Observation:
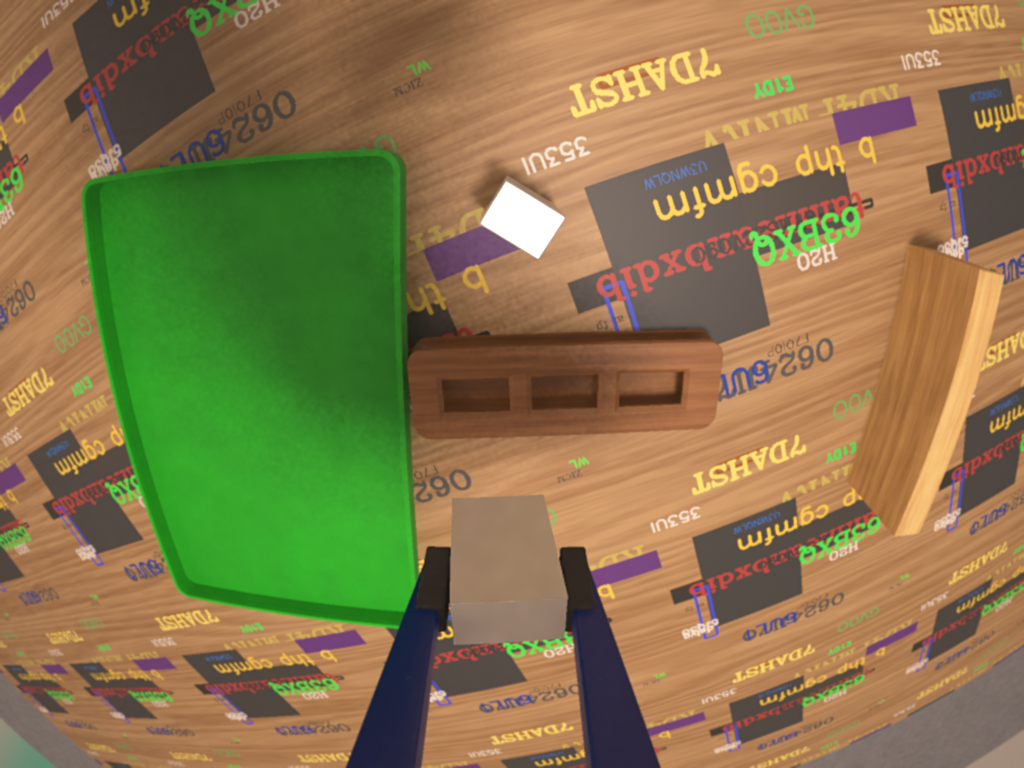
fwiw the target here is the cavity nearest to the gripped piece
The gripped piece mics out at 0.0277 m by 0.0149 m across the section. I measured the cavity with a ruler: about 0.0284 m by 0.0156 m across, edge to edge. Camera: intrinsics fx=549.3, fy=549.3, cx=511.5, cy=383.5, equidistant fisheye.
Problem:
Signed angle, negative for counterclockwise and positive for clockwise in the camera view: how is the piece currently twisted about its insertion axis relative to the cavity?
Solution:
2°
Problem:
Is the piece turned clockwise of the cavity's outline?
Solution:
Yes.
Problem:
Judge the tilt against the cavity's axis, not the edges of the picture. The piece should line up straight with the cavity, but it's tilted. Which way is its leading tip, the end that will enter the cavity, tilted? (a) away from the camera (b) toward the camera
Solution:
a
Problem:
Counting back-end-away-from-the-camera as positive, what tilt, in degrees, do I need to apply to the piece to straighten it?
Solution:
2 degrees
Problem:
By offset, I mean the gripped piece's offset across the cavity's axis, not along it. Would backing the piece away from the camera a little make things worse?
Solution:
Yes
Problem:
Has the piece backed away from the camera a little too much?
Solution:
Yes
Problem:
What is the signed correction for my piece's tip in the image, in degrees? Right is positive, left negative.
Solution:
4°
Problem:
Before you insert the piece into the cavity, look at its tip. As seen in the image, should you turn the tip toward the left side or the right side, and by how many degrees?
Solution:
The right side, 4 degrees
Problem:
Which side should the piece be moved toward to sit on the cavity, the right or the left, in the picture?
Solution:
left
